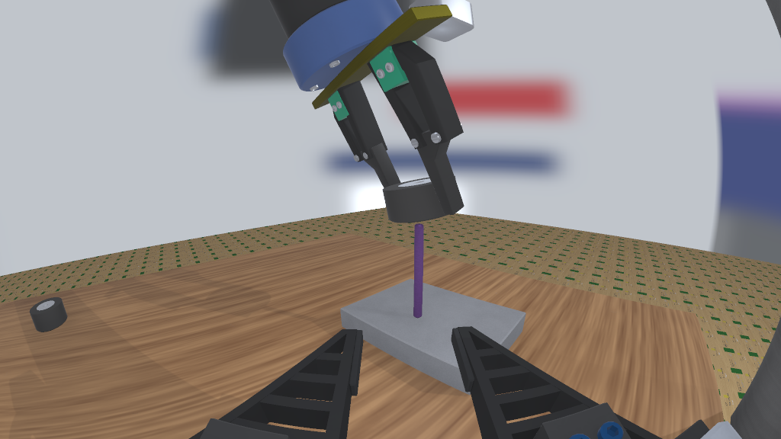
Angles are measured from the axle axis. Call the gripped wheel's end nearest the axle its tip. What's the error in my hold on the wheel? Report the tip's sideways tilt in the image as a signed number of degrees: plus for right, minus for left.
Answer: 10°
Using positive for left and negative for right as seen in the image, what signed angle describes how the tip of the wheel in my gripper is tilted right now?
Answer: -10°
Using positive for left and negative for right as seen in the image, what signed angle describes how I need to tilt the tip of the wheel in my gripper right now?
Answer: 10°
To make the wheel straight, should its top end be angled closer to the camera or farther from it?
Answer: It should be angled farther from the camera.
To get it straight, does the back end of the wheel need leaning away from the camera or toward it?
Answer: Away from the camera
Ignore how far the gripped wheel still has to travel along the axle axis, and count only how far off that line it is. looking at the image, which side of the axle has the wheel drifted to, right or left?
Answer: right
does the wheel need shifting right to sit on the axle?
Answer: no
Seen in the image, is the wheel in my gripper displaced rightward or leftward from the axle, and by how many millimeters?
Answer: Rightward, 3.1 mm
